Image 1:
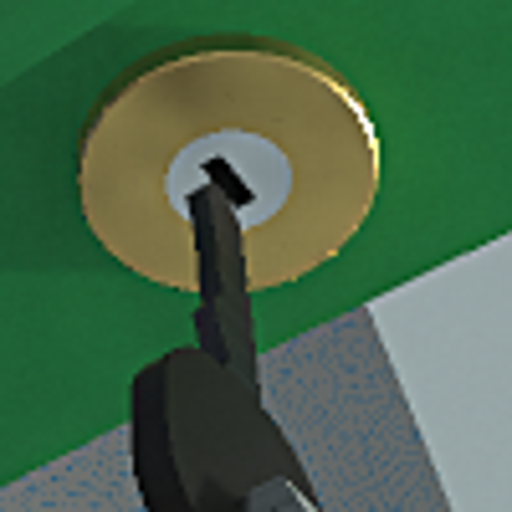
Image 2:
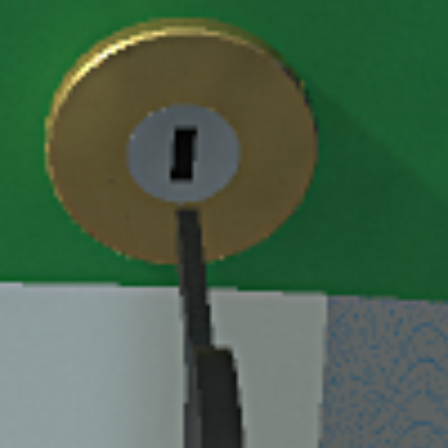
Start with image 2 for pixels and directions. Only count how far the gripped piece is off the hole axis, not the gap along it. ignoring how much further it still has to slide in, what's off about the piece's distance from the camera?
it's too far
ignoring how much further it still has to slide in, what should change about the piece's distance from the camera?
make it closer
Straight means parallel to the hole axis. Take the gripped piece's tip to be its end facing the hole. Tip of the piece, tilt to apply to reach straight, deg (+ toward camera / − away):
-3°
